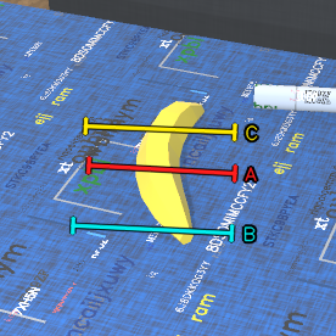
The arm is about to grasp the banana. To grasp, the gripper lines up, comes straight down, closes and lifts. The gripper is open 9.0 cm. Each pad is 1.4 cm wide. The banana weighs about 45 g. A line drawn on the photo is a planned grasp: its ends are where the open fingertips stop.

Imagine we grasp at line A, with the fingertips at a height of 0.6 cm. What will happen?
It's held firmly, and lifts cleanly.
